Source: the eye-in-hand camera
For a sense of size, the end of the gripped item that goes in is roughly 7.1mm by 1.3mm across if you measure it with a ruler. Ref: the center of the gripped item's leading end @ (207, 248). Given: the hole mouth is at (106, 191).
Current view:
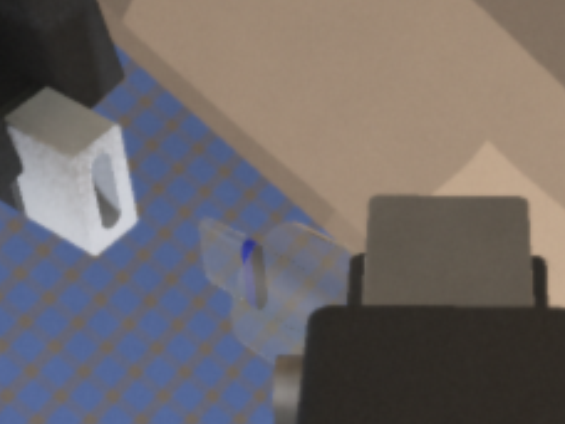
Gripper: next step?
It's lined up and straight, so guide it straight in.
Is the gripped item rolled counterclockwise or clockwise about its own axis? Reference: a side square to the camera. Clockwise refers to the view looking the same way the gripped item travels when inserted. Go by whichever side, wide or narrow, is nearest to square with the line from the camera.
clockwise
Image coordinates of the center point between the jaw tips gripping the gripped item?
(447, 372)
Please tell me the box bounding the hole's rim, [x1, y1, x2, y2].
[91, 153, 120, 228]
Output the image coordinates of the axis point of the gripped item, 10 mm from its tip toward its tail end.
(302, 301)
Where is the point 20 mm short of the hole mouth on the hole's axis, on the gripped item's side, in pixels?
(290, 295)
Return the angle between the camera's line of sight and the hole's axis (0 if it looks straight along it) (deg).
54 deg
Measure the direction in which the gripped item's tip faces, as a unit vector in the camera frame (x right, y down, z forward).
[-0.81, -0.46, 0.36]
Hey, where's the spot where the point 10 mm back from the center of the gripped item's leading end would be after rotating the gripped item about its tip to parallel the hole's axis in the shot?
(302, 301)
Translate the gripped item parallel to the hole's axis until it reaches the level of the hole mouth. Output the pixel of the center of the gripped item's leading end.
(106, 191)
